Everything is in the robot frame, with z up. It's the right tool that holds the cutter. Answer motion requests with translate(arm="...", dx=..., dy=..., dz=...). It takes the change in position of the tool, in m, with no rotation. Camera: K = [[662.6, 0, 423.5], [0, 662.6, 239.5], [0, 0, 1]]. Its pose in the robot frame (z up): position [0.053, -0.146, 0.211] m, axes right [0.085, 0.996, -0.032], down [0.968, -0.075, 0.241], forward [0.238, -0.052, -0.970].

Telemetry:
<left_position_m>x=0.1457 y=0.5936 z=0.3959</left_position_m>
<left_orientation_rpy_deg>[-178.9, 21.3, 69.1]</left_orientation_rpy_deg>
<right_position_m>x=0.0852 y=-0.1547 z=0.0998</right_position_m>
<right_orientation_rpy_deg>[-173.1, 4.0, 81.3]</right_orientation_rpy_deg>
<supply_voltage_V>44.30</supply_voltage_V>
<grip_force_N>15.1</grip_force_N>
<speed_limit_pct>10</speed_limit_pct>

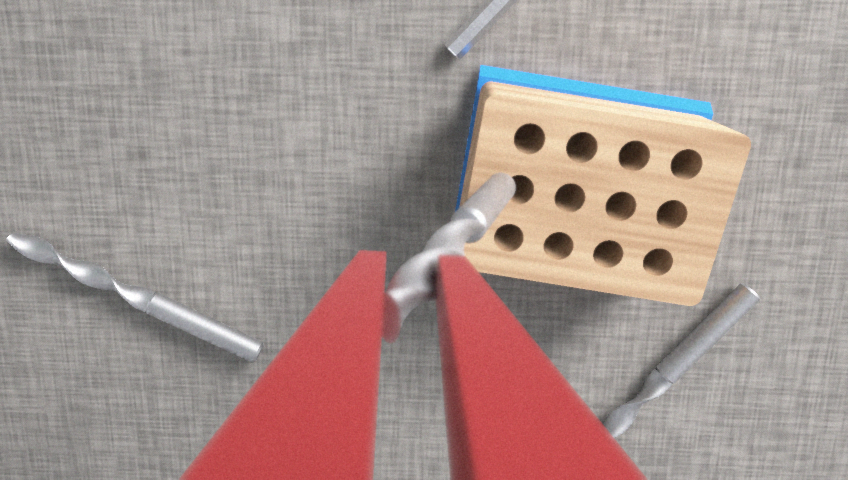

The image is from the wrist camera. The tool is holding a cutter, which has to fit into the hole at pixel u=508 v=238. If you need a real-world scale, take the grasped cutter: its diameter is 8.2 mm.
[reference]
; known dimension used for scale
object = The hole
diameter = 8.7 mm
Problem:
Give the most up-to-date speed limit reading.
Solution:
10%

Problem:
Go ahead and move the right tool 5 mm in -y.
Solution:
translate(arm="right", dx=0.0000, dy=-0.0050, dz=0.0000)
